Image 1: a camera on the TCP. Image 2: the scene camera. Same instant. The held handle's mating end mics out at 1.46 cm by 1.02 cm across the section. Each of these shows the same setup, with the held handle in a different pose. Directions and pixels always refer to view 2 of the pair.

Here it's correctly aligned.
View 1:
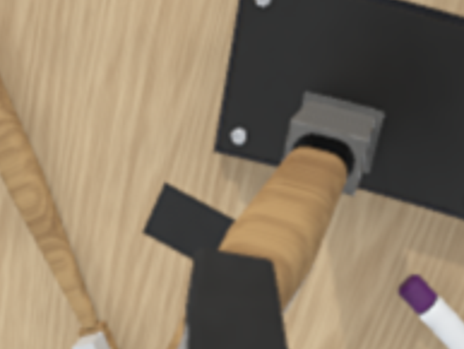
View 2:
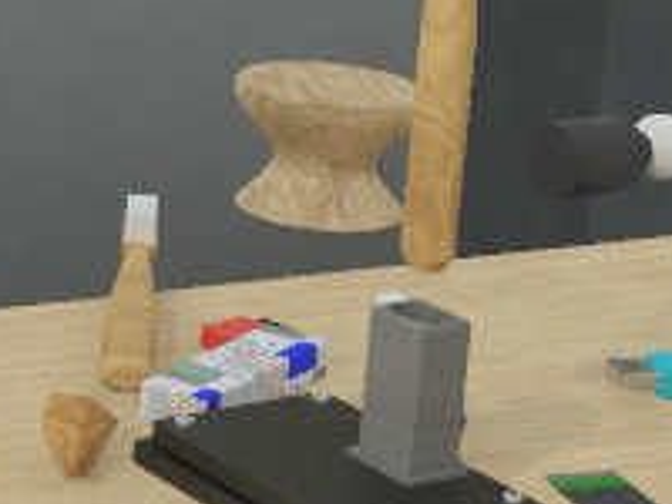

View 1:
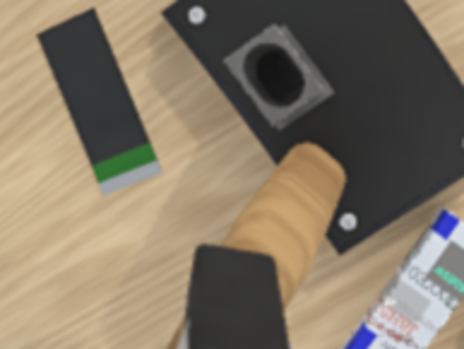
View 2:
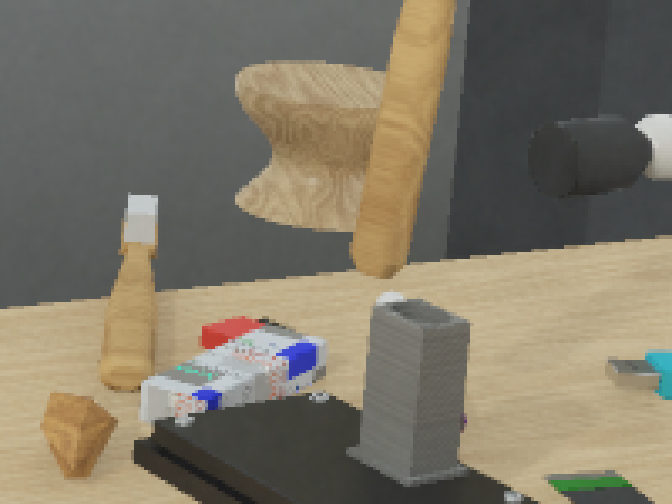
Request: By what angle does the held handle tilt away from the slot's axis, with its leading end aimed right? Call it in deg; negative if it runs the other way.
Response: -6.1
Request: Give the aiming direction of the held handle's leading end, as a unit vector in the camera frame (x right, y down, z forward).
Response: [-0.20, 0.98, -0.03]
